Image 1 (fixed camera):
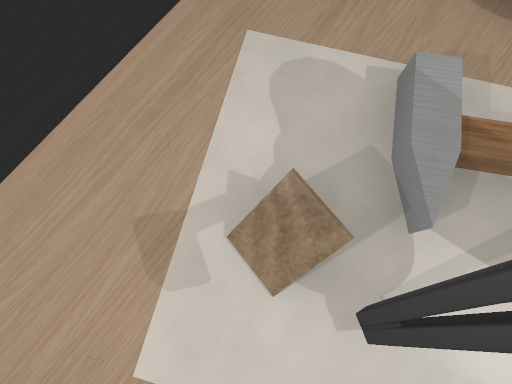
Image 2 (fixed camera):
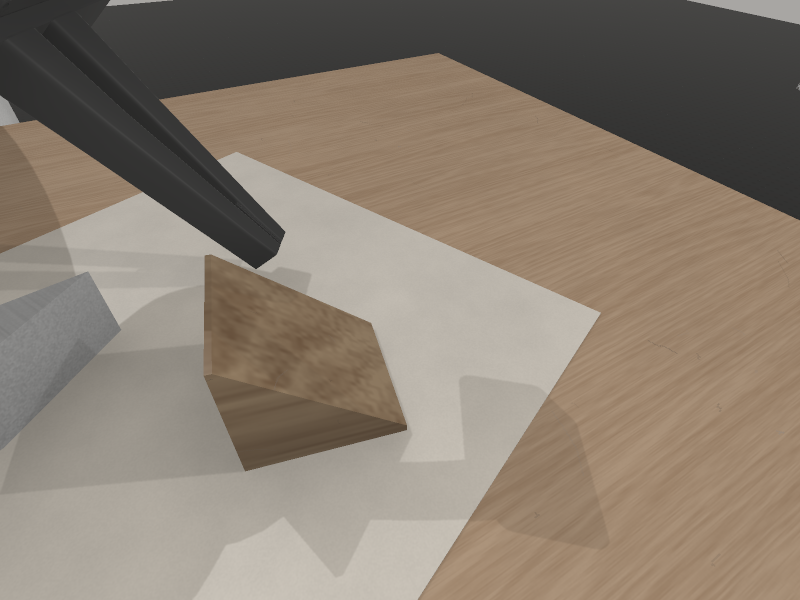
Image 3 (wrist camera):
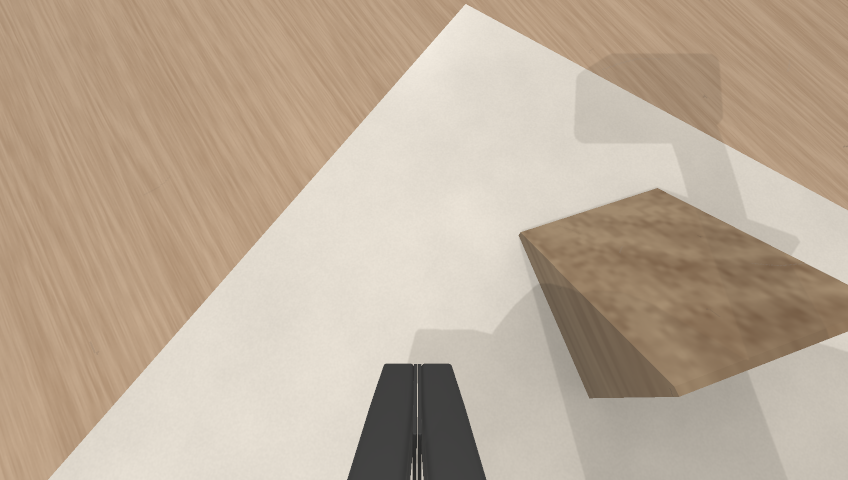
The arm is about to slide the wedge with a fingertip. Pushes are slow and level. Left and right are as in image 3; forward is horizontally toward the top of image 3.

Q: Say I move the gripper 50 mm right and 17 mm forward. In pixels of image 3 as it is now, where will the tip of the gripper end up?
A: (594, 323)

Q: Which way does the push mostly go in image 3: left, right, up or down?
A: right

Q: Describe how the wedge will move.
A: It slides along with almost no turn.

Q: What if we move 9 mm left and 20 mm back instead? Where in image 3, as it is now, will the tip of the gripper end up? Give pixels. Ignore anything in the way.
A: (381, 468)
